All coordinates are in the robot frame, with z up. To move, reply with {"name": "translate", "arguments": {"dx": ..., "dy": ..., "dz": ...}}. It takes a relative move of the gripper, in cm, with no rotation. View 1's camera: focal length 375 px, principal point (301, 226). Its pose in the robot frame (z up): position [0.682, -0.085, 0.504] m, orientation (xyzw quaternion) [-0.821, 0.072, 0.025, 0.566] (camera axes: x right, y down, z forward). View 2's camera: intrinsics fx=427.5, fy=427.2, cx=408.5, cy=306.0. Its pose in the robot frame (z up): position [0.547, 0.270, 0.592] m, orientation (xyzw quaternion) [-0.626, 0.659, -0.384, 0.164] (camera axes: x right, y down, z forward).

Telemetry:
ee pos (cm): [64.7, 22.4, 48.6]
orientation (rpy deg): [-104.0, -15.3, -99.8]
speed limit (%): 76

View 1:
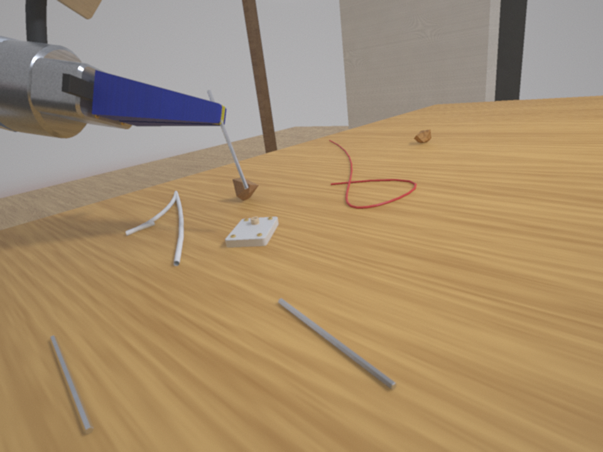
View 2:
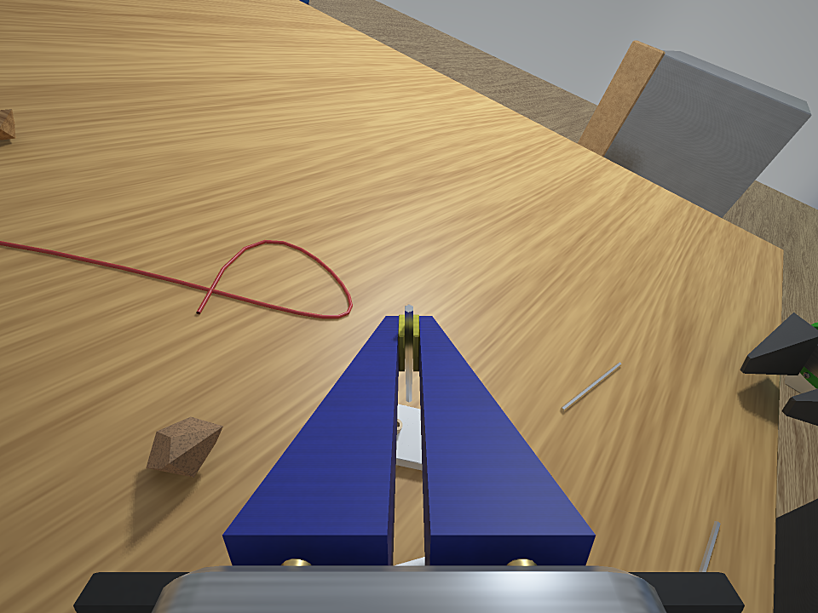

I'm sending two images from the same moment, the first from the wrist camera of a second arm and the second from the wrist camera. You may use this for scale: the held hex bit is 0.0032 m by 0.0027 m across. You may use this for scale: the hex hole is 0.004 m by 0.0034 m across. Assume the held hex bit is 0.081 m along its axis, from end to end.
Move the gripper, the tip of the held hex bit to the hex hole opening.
{"name": "translate", "arguments": {"dx": 0.2, "dy": -0.1, "dz": -2.5}}
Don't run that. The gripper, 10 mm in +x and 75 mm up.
{"name": "translate", "arguments": {"dx": 1.0, "dy": 0.0, "dz": 7.5}}
